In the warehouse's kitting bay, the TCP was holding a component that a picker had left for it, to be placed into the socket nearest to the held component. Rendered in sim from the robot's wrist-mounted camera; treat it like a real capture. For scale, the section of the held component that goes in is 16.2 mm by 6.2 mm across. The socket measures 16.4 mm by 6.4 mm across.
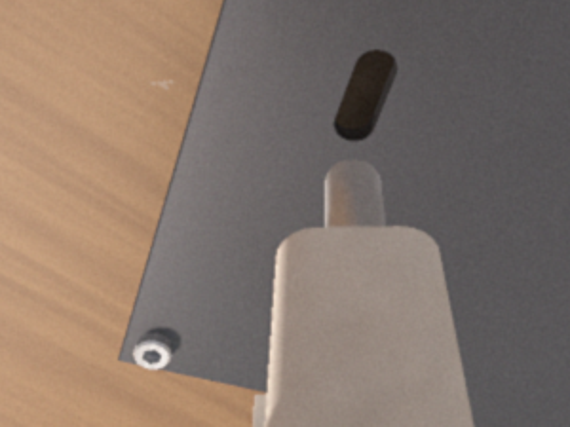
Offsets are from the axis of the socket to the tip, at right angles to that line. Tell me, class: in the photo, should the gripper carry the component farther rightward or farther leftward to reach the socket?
It should carry it farther rightward.
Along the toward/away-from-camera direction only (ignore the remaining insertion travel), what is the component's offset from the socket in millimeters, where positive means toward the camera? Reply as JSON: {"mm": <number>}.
{"mm": 2}
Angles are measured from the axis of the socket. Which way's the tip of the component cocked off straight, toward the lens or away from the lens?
Toward
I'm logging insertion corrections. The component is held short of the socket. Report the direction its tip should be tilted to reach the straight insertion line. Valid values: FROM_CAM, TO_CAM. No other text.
FROM_CAM
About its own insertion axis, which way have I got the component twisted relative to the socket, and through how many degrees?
Counterclockwise, through 19 degrees.
